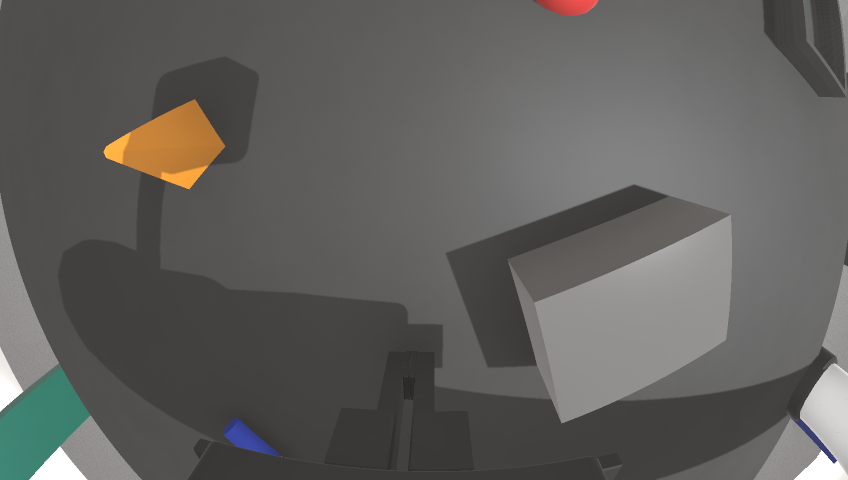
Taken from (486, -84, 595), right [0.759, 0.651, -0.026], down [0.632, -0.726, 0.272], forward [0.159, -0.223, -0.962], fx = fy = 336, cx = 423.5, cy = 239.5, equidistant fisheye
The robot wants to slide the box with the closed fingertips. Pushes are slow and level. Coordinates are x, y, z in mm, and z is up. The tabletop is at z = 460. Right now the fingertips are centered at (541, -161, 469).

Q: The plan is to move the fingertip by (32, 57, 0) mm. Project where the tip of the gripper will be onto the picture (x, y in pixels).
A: (550, 318)

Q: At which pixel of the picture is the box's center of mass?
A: (628, 303)

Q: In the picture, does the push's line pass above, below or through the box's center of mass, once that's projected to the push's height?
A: Through it

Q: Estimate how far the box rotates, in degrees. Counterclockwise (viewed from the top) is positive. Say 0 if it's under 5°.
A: 0
